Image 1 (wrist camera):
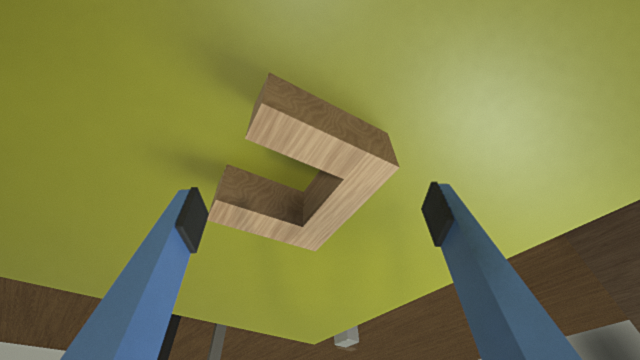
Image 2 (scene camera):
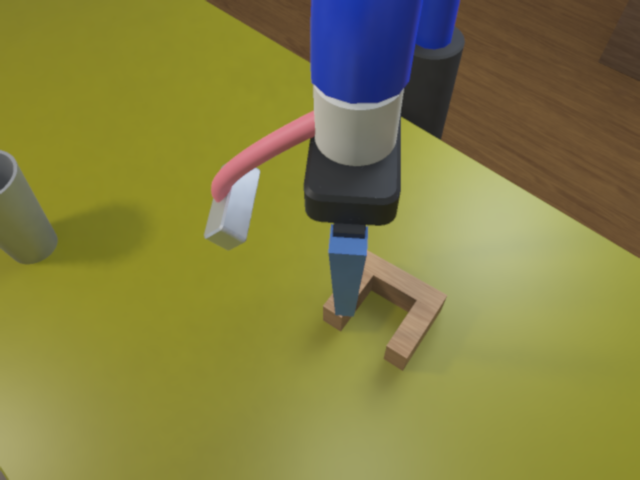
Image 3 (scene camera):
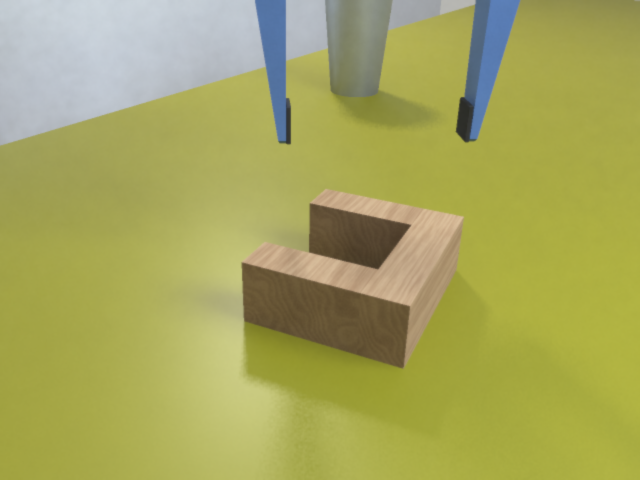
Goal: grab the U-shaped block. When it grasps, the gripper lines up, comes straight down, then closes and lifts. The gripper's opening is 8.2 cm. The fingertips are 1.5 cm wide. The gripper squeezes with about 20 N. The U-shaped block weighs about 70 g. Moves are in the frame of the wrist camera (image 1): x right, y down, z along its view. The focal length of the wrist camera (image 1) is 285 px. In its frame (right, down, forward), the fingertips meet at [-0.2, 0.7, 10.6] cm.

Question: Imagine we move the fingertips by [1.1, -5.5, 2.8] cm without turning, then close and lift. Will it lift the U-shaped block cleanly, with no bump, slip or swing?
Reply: No.

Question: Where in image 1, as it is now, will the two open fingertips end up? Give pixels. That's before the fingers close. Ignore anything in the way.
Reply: [251, 77] and [426, 74]
